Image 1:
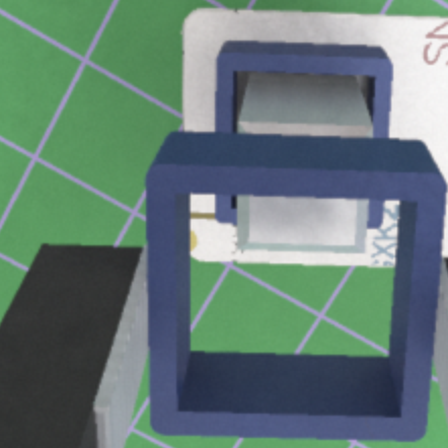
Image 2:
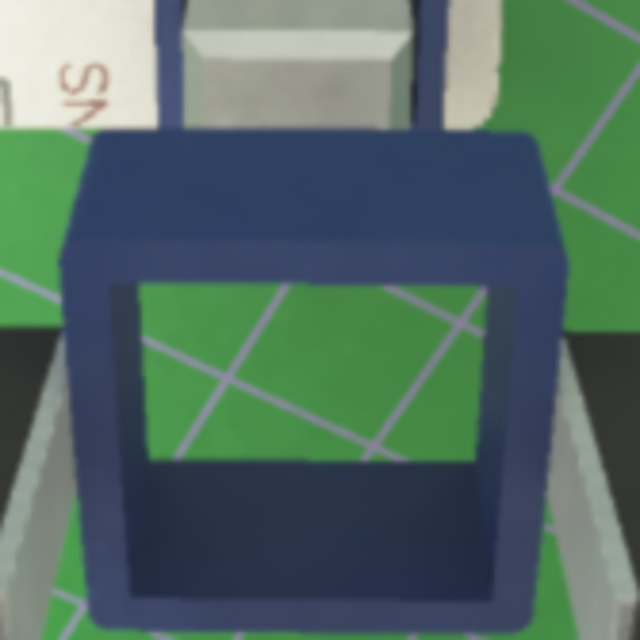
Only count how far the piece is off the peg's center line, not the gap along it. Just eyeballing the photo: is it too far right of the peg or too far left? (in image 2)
It's too far right.
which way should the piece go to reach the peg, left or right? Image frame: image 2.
left
